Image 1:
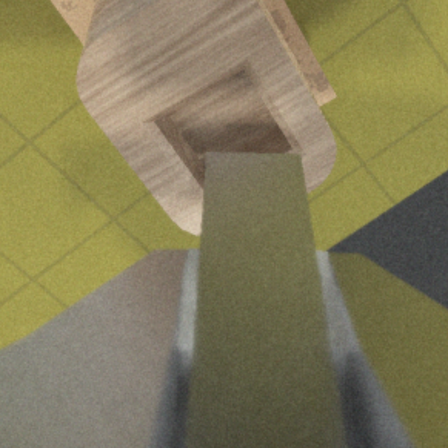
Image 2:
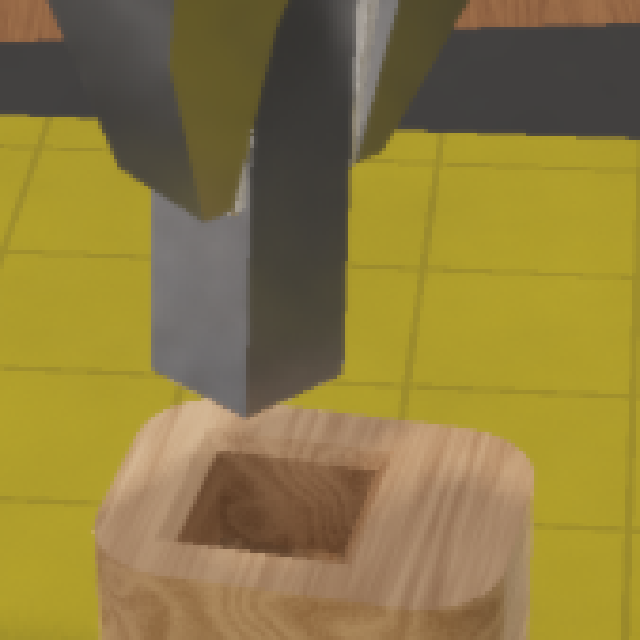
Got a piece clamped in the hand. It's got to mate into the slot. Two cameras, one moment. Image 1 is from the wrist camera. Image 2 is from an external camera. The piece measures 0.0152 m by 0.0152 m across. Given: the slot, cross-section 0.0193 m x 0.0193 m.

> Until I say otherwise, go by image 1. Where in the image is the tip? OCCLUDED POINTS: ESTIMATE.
x=251, y=190

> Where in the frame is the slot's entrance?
x=225, y=139

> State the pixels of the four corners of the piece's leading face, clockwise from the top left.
x=211, y=154, x=295, y=155, x=289, y=224, x=210, y=222

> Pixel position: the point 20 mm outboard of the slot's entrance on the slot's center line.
x=235, y=193

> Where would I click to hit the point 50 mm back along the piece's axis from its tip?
x=260, y=436

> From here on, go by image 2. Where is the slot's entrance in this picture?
x=276, y=494

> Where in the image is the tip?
x=247, y=377

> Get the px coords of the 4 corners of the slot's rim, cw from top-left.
x=217, y=438, x=376, y=458, x=339, y=554, x=173, y=532

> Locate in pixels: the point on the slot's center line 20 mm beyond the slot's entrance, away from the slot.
x=273, y=348

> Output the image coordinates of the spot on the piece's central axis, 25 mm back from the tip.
x=251, y=173

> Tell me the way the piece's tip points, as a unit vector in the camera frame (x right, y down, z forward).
[-0.02, 0.88, 0.47]

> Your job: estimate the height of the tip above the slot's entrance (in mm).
17.0 mm

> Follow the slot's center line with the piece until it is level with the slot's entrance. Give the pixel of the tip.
x=250, y=501

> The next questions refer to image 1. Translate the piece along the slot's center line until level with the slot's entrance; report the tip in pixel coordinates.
x=241, y=144

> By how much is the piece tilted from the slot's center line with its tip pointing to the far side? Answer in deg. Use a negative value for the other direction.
-1

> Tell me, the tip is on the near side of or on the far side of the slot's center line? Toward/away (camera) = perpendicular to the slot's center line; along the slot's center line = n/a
Far side

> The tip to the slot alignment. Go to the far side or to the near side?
Near side

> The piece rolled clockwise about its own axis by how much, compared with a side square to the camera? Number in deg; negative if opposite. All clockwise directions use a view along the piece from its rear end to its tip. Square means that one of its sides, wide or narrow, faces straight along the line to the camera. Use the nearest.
4

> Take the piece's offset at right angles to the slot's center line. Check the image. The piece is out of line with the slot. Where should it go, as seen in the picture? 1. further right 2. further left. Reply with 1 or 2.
2

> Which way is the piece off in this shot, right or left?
It's off to the right.

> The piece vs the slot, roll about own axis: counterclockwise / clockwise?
Clockwise

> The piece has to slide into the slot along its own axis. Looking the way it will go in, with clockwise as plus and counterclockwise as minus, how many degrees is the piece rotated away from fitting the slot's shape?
+31°
